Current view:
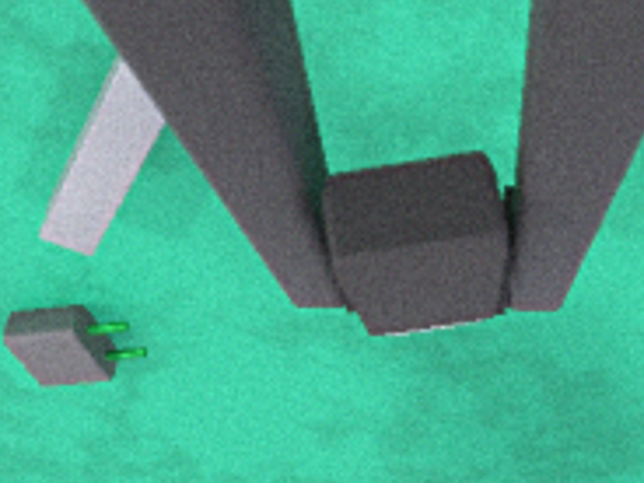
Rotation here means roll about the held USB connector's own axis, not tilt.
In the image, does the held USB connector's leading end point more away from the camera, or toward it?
away

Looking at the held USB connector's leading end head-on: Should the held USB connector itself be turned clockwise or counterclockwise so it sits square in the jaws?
counterclockwise

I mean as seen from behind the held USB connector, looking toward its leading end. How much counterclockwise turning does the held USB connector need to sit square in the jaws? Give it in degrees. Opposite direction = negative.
-10

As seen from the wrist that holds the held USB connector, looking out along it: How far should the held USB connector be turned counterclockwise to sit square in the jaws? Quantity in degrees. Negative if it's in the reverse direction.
-10
